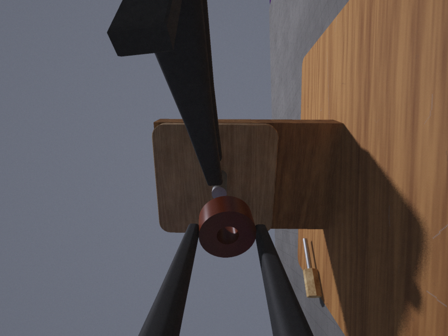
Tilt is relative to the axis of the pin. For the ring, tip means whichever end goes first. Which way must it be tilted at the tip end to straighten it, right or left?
right

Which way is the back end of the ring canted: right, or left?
It's canted right.

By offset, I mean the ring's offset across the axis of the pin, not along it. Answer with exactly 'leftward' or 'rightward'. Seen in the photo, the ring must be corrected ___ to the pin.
leftward

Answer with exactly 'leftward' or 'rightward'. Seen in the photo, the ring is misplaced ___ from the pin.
rightward

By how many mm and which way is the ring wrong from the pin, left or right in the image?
5.2 mm right

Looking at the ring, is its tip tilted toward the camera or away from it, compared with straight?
toward

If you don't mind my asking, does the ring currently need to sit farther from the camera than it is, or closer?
farther

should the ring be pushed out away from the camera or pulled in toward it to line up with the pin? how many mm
pushed out away from the camera, 3.0 mm
